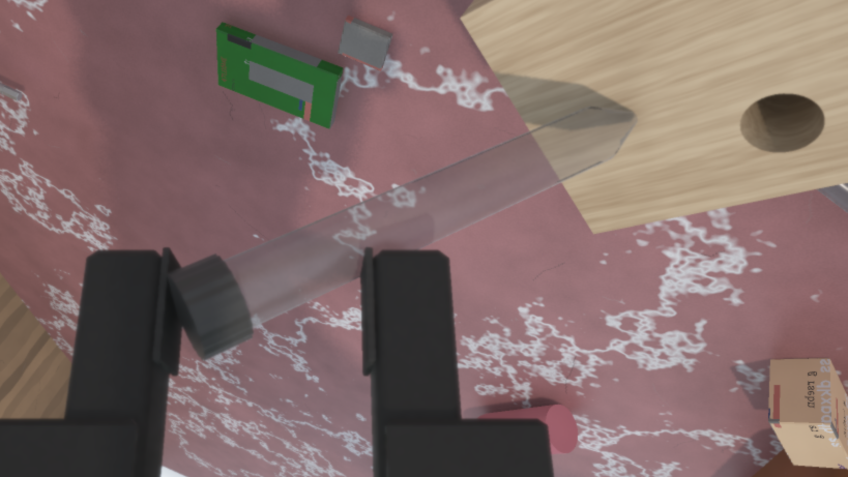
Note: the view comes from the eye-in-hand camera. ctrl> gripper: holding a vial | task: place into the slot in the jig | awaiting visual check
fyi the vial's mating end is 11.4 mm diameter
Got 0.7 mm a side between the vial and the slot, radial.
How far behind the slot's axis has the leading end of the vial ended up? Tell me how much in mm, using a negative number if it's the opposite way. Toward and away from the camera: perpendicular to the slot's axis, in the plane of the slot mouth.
2.0

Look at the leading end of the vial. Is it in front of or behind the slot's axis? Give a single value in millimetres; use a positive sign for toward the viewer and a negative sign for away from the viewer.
-2.0

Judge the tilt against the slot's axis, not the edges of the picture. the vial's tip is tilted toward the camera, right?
no

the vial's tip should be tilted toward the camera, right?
yes

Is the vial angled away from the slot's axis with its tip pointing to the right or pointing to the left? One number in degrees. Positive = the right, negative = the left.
30

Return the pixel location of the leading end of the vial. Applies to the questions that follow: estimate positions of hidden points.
(631, 118)

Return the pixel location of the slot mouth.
(781, 123)

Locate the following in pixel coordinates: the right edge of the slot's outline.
(823, 128)

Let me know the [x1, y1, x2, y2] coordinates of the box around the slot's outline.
[740, 93, 824, 152]

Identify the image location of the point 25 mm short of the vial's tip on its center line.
(541, 158)

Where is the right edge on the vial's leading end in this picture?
(637, 120)

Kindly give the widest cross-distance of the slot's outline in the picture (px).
85

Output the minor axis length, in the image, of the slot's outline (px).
59

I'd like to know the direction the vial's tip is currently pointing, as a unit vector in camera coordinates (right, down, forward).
[0.86, -0.37, 0.36]

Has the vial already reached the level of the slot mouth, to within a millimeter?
Yes

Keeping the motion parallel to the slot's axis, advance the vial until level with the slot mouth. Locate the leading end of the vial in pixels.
(632, 116)

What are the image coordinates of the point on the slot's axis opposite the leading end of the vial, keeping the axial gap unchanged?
(780, 126)

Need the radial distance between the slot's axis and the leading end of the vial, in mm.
25.3
